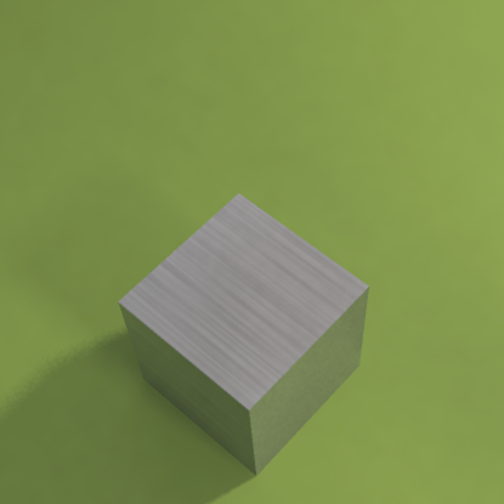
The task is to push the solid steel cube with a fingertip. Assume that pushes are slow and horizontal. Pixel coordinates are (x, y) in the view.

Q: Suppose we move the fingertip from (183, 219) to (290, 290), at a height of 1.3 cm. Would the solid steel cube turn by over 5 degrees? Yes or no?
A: Yes
